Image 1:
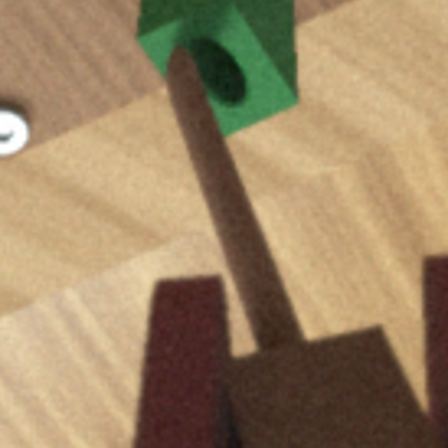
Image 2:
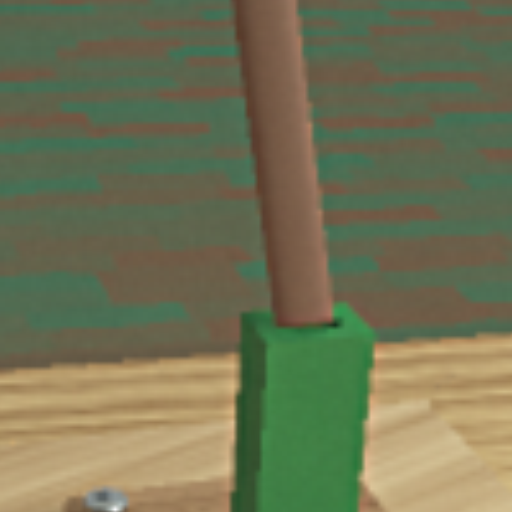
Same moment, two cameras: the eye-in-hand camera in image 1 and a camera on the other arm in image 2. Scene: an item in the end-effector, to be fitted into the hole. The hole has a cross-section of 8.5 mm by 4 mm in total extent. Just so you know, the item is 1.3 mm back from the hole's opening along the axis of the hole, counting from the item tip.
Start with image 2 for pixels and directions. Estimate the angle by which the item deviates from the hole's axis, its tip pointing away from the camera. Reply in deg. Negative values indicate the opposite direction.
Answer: -12

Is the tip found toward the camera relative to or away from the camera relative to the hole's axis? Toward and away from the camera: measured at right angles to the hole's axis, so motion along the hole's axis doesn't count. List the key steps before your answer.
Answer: Image 2: tip at (304, 324), hole at (308, 323)
Image 1: tip at (181, 80), hole at (218, 72)
Let g be the gap along the axis, d the offset away from image 2's camera, and s the offset to the right in image 2
s ≈ -0.4 mm
In image 2 it looks -0.2 mm out along the axis: 0.92 g + 0.4 d = -0.2
In image 1 it looks -3.5 mm across the axis (right is positive): 0.99 d + 0.13 s = -3.5
Solving: g = 1.3 mm, d = -3.5 mm
So: toward

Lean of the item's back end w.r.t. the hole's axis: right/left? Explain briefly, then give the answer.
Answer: Tip at (304, 324)
30 mm back along its center line: (272, 67)
If it were straight, that would be at (322, 76)
The difference has a component of 51.9 px left
At about 8.72 px/mm, that's 51.9 / 8.72 = 6.0 mm
Its back end leans asin(6.0 / 30) = 12° that way, so its tip points right
So: left

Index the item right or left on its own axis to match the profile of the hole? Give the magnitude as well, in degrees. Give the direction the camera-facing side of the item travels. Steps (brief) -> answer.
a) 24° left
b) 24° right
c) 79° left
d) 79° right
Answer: Across its tip, its midline runs from (279, 327) to (330, 321)
Matched to the hole, that would run from (280, 329) to (328, 319)
So it's rolled about 24° left
So: b

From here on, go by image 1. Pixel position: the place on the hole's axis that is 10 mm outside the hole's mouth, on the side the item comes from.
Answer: (217, 136)

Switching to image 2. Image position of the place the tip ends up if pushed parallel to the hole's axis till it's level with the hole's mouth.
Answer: (303, 334)

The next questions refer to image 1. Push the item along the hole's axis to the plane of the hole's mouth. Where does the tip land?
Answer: (181, 72)
